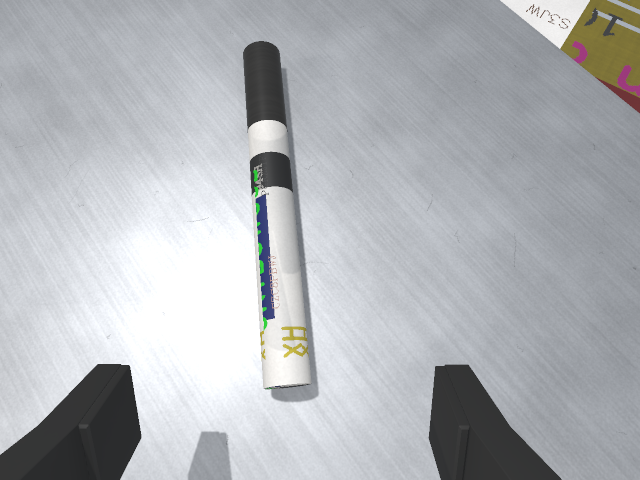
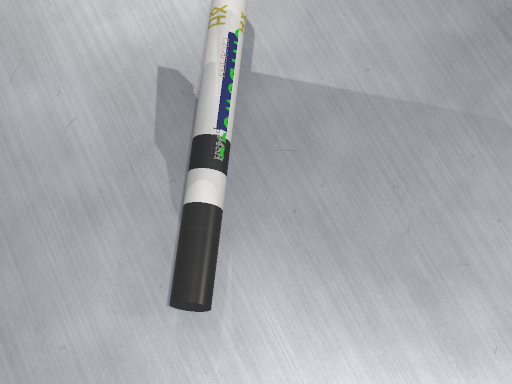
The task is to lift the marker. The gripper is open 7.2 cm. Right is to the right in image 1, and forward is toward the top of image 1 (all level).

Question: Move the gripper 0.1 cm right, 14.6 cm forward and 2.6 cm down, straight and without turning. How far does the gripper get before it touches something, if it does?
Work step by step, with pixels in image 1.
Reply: Path of the gripper's tip: [283, 402] to [300, 28]
Height above the table: 4.9 cm to 2.2 cm
Nothing is in the way.
Answer: All the way

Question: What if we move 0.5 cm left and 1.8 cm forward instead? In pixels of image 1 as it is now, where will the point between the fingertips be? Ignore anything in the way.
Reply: [266, 327]

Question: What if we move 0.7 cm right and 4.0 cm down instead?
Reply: [316, 405]

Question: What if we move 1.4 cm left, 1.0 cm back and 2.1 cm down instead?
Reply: [239, 440]
